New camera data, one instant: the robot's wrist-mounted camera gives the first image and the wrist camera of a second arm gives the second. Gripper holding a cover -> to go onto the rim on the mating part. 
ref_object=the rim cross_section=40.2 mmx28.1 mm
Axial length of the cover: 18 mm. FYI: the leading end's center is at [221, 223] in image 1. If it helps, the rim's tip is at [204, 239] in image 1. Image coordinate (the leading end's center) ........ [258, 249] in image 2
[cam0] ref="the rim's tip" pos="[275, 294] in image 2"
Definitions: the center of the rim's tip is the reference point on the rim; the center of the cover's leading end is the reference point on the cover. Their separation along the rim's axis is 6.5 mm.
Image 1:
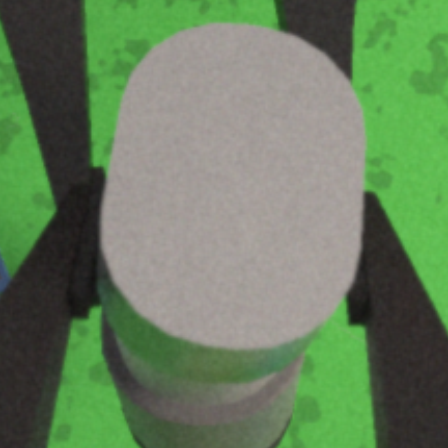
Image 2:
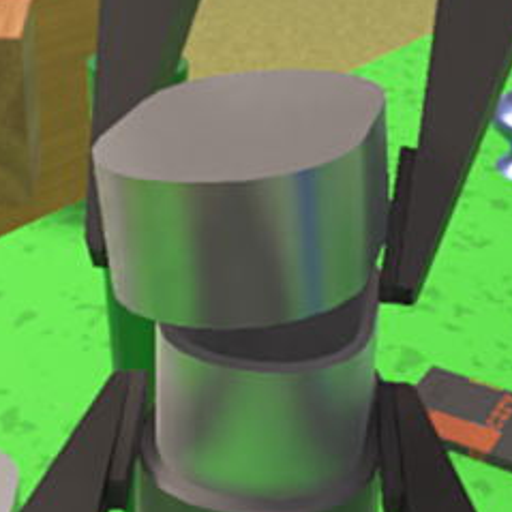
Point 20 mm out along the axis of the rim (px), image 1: [201, 185]
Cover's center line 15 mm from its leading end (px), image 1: [235, 183]
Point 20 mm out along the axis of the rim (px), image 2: [282, 156]
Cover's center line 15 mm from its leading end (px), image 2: [248, 142]
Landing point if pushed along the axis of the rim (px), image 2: [256, 292]
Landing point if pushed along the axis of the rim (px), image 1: [221, 239]

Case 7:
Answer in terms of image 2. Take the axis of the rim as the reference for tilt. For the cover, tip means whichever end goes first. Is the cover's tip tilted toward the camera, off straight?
Yes.

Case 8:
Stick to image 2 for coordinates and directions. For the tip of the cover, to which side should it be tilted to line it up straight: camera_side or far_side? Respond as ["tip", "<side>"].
["tip", "far_side"]

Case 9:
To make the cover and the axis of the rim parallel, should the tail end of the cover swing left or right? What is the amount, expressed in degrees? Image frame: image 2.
Right, 7°

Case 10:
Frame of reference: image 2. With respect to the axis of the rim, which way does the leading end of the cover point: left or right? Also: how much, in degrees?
Right, 7°

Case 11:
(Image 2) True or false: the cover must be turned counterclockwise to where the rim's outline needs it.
True

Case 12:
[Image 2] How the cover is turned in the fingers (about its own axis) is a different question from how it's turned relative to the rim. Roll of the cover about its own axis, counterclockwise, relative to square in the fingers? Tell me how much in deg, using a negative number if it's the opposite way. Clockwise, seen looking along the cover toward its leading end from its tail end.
-4

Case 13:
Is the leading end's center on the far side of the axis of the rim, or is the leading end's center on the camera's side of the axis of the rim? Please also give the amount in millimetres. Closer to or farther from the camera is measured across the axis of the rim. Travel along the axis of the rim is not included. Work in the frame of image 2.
Far side, 0.5 mm

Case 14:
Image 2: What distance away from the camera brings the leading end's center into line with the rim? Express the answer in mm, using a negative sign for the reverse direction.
-0.5

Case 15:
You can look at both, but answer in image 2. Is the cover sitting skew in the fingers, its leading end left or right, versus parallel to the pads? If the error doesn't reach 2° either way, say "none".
Right
